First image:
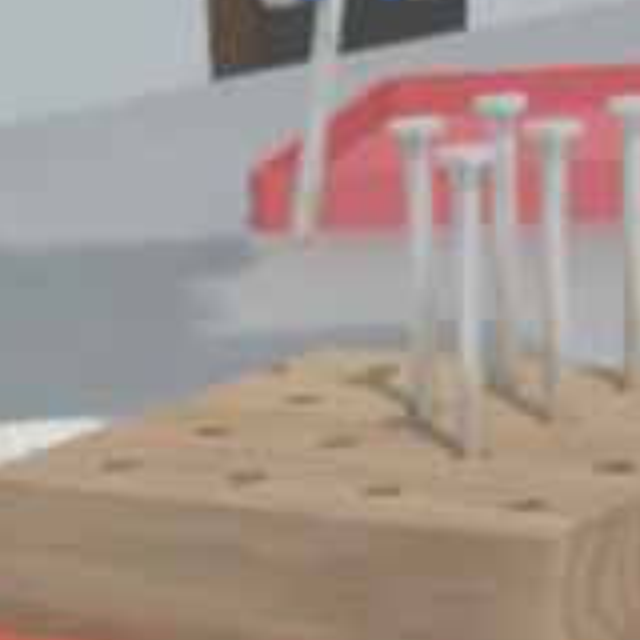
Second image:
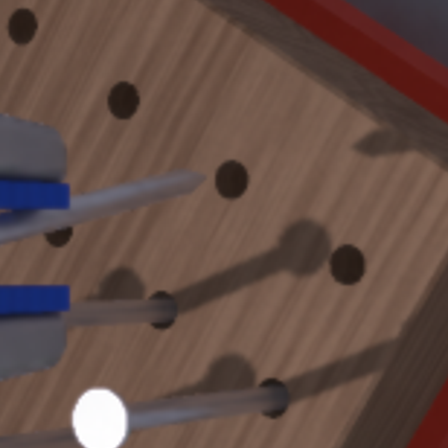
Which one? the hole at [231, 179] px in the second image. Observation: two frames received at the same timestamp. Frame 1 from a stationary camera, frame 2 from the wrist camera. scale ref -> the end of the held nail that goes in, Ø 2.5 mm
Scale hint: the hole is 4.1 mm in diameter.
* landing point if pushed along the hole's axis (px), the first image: (304, 388)
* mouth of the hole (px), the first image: (300, 400)
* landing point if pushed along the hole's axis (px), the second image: (280, 181)

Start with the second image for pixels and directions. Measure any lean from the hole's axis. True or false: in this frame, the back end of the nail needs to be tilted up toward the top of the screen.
True

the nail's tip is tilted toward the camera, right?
no

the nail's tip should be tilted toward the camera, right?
yes

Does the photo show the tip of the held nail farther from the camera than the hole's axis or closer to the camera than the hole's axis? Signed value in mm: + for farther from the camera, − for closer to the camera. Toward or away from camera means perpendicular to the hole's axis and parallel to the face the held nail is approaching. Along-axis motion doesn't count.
-5.8

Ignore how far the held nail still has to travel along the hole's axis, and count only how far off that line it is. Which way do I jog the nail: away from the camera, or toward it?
away
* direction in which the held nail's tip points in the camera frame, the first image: [-0.08, 0.92, 0.39]
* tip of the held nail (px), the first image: (299, 260)
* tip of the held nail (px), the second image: (205, 176)
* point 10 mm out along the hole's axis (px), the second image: (177, 176)
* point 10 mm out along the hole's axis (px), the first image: (296, 307)
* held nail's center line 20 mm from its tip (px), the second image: (85, 207)

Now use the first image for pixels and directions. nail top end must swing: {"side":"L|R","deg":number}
{"side":"L","deg":9}

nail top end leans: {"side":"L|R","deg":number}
{"side":"R","deg":9}
